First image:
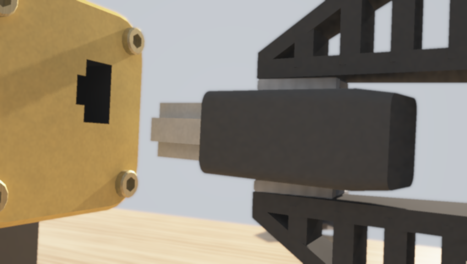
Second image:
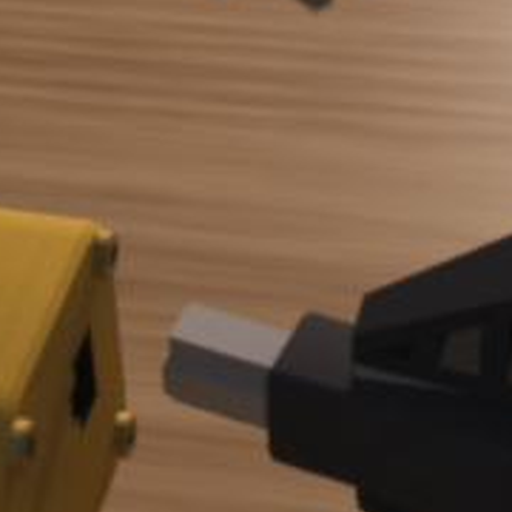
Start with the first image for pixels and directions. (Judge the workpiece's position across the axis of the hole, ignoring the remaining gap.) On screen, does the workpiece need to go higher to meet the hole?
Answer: Yes
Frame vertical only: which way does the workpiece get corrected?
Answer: Toward the top
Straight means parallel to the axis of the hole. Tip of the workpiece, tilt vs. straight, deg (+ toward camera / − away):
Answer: -11°
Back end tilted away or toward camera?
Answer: toward
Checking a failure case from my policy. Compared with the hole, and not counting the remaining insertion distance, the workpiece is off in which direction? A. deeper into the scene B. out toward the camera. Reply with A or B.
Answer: A
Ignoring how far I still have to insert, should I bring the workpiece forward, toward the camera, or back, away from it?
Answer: I should bring it forward.
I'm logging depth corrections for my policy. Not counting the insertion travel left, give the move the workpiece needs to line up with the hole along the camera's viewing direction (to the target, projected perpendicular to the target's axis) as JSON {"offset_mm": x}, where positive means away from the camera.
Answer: {"offset_mm": -13.5}
